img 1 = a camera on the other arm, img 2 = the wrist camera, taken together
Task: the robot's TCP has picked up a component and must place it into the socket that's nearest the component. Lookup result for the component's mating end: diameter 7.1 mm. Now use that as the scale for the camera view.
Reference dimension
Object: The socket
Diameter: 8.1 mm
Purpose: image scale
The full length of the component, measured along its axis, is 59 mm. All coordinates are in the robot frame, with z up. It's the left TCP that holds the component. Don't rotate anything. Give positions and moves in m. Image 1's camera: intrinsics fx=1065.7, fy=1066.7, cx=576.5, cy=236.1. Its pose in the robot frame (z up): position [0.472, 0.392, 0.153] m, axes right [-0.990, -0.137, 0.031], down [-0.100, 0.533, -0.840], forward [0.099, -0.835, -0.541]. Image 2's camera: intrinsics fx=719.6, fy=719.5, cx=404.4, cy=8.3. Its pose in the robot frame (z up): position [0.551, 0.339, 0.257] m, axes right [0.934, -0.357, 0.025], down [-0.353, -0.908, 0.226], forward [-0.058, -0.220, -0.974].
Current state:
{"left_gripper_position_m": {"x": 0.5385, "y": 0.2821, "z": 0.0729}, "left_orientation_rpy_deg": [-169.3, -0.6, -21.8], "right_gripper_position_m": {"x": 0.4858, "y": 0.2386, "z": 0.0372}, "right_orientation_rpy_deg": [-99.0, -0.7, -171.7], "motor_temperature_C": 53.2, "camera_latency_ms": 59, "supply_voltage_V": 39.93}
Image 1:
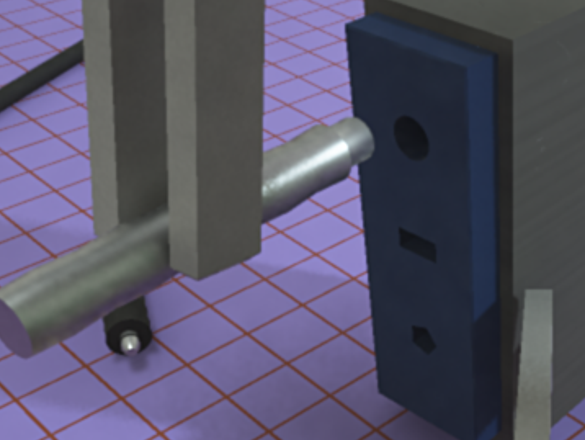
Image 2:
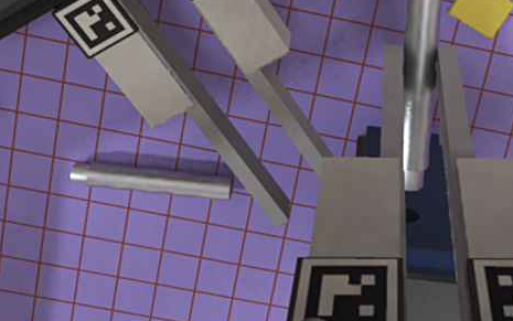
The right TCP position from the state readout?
{"x": 0.4858, "y": 0.2386, "z": 0.0372}
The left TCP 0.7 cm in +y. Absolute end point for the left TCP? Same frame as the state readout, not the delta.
{"x": 0.5385, "y": 0.2891, "z": 0.0729}
